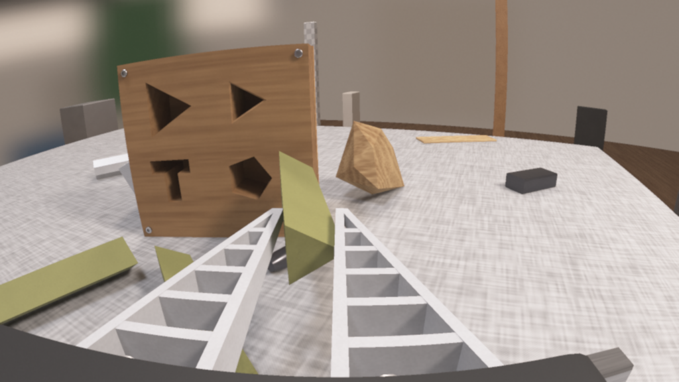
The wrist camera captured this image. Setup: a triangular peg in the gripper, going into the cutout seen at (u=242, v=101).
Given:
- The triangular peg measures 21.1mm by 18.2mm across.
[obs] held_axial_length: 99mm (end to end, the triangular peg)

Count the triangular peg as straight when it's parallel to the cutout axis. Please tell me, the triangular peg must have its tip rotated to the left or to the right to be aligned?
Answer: To the right.
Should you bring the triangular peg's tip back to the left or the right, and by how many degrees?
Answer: The right, 10°
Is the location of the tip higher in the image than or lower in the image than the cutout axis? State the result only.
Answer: lower
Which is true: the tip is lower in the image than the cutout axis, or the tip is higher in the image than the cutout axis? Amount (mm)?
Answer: lower, 37.1 mm
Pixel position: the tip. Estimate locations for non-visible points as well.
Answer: (290, 168)
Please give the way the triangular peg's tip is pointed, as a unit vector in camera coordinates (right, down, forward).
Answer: [-0.17, -0.32, 0.93]
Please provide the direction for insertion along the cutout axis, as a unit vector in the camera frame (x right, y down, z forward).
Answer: [0.00, -0.33, 0.94]
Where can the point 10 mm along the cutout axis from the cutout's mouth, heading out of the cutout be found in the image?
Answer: (237, 103)
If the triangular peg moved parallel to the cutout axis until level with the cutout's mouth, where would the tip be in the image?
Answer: (293, 163)
